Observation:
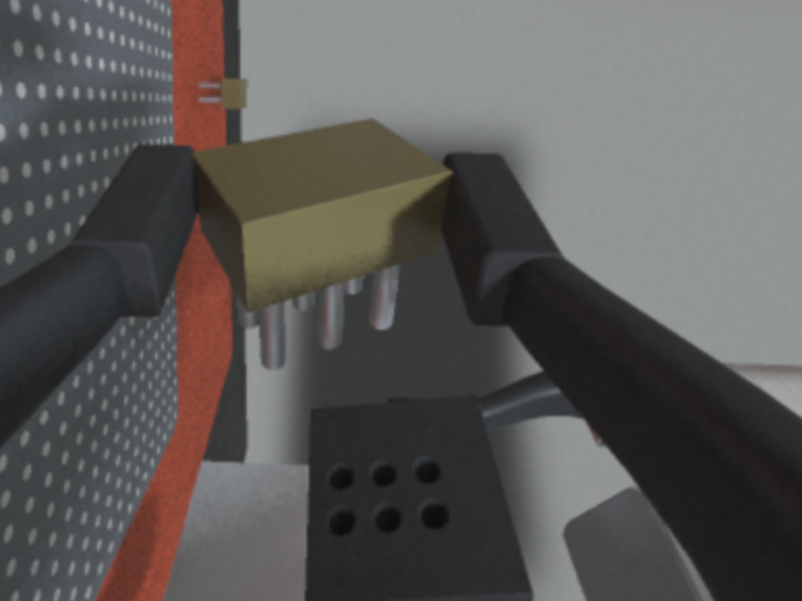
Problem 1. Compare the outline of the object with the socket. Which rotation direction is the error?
Counterclockwise

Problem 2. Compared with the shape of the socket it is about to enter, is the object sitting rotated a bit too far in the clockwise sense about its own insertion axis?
No

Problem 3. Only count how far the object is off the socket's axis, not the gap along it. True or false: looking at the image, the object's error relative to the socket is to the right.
False

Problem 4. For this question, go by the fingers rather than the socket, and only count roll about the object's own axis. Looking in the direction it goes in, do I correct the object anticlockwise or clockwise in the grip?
clockwise

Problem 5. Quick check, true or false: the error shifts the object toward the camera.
False

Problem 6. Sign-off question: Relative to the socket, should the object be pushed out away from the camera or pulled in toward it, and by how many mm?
In toward the camera, 1.5 mm

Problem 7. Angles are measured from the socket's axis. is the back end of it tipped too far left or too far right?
right

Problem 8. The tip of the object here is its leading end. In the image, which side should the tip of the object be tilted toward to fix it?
Right
